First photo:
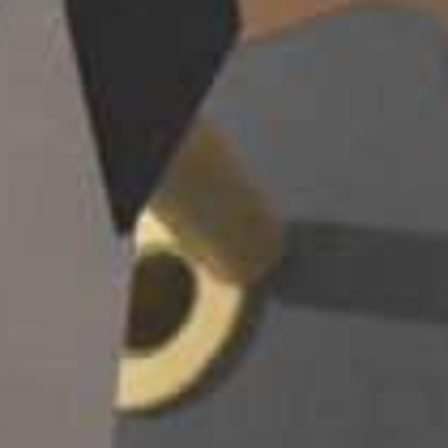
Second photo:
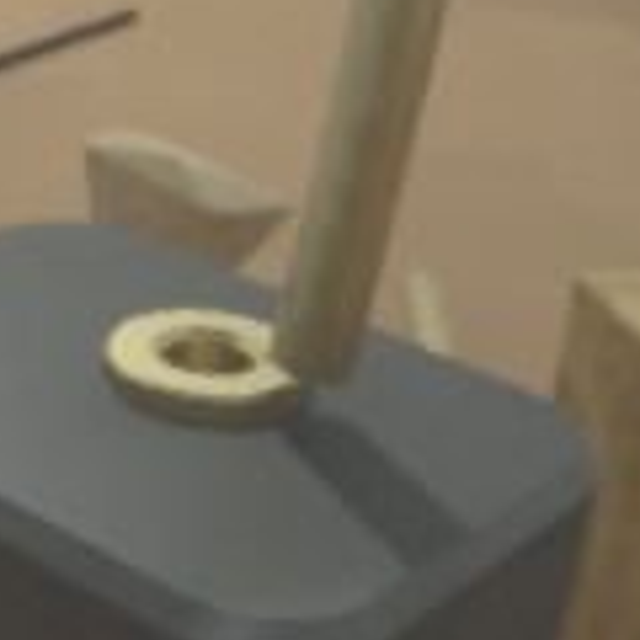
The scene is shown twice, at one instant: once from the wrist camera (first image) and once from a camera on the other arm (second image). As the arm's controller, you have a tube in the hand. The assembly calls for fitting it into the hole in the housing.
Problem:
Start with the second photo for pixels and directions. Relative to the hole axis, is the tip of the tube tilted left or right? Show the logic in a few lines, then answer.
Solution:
Tip at (310, 365)
20 mm back along its center line: (374, 111)
If it were straight, that would be at (339, 107)
The difference has a component of 34.8 px right
At about 14.06 px/mm, that's 34.8 / 14.06 = 2.5 mm
Its tail end leans asin(2.5 / 20) = 7° that way, so its tip points left
=> left
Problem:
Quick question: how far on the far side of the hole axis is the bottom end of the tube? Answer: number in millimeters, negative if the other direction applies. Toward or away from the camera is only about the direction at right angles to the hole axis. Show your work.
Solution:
The second photo: tip at (310, 365), hole at (208, 350)
The first photo: tip at (244, 244), hole at (147, 299)
Let g be the gap along the axis, d the offset away from the second photo's camera, and s the offset to the right in the second photo
s ≈ 7.9 mm
In the second photo it looks -0.3 mm out along the axis: 0.91 g + 0.41 d - 0.01 s = -0.3
In the first photo it looks -5.4 mm out along the axis: 0.4 g + 0.86 d - 0.31 s = -5.4
Solving: g = 1.6 mm, d = -4.2 mm
=> -4.2
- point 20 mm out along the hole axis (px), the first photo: (45, 263)
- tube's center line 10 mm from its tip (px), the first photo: (213, 207)
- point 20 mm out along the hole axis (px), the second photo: (230, 103)
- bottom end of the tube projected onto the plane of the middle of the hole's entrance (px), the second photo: (307, 386)
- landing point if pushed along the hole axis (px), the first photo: (251, 247)
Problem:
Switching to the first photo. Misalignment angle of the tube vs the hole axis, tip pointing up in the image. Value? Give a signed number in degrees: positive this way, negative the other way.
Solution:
-7
